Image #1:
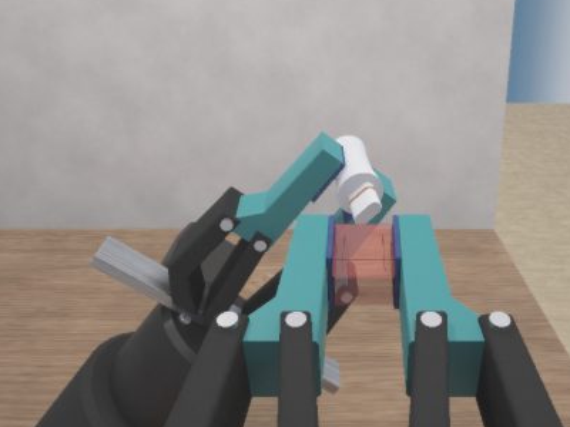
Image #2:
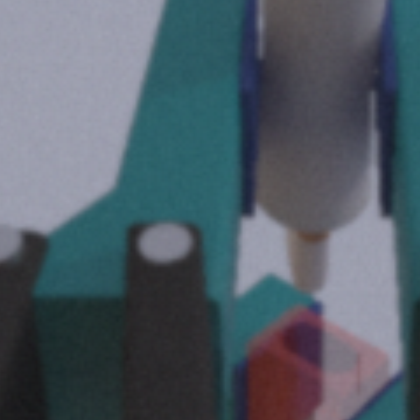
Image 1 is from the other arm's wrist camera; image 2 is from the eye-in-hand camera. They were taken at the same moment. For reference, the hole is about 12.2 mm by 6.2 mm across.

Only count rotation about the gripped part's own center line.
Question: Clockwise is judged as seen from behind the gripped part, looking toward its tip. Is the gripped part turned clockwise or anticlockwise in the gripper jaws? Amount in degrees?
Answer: 10° anticlockwise
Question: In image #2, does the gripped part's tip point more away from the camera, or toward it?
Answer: Away
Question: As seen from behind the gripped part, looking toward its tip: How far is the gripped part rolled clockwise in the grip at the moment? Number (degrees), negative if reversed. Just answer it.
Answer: -10
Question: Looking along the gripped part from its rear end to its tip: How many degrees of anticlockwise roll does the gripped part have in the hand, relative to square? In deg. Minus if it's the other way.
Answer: +10
